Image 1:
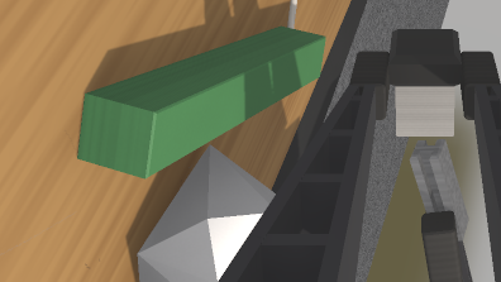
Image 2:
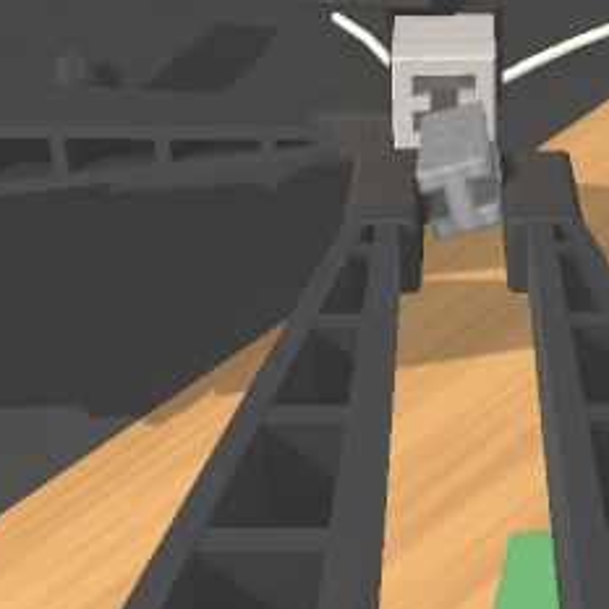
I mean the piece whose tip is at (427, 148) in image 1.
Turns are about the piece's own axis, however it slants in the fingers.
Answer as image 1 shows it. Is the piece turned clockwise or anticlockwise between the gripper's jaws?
clockwise
